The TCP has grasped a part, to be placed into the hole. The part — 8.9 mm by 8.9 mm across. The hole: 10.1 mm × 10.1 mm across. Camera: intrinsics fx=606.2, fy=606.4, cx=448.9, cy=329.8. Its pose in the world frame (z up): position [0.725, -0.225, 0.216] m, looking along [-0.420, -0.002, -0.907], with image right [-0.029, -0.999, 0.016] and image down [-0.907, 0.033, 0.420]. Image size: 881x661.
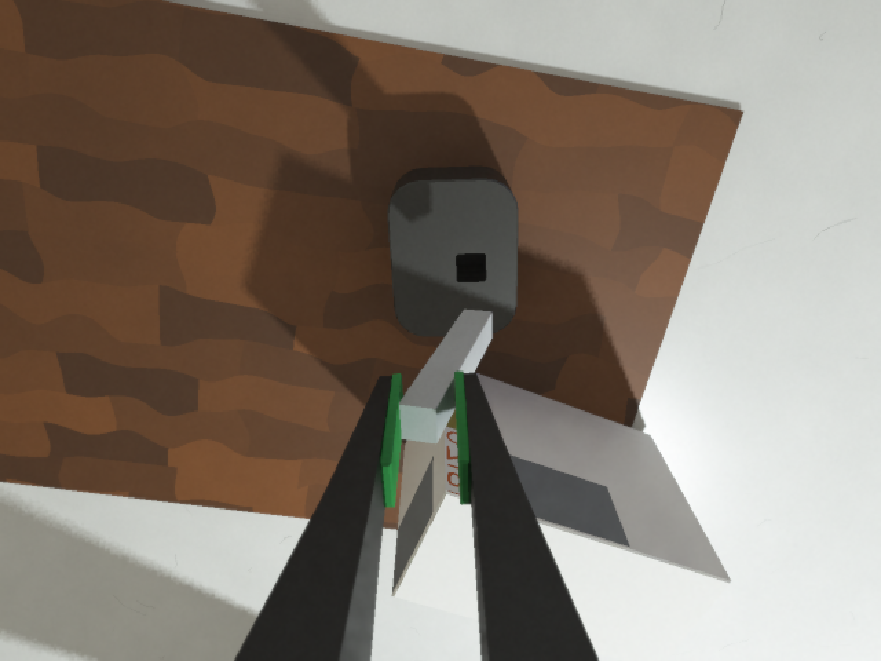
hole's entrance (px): (471, 268)
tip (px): (477, 324)
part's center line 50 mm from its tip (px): (425, 410)
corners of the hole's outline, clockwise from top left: (455, 254), (486, 252), (486, 281), (456, 282)
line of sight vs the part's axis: 27°
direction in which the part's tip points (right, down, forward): [0.28, -0.40, 0.88]
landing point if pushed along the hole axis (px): (472, 290)
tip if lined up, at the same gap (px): (475, 299)

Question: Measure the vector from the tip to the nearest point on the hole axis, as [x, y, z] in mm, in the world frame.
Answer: [8.0, 0.5, 0.0]

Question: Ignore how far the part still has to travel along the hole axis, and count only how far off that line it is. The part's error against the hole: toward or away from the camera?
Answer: Away

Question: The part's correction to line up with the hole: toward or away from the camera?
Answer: Toward

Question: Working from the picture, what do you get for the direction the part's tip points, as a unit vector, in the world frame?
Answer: [-0.02, -0.29, -0.96]

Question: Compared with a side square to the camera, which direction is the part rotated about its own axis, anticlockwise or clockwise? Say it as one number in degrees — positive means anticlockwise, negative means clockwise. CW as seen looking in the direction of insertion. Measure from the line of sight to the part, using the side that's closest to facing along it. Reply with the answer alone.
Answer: +29

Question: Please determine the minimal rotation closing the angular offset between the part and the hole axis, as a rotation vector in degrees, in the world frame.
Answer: [17, -1, 0]

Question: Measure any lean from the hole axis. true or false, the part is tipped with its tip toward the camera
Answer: false

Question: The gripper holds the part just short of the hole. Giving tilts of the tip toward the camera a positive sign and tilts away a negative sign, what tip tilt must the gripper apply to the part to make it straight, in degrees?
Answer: +3°
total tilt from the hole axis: 17°
